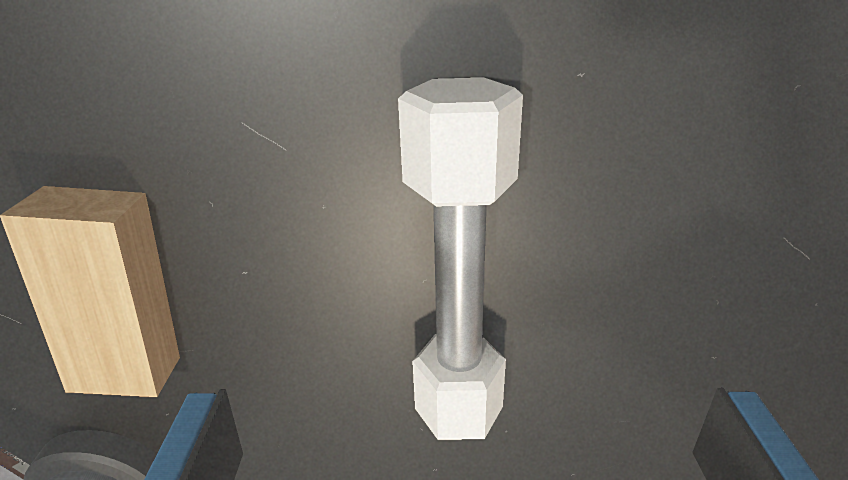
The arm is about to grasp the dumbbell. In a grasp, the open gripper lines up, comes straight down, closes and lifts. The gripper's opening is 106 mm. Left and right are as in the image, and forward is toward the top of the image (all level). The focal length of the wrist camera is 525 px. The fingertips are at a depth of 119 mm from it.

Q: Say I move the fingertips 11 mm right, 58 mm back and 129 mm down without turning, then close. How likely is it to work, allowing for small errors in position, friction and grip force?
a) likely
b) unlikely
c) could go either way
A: c

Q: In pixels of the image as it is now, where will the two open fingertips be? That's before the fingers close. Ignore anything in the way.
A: (360, 292) and (574, 291)
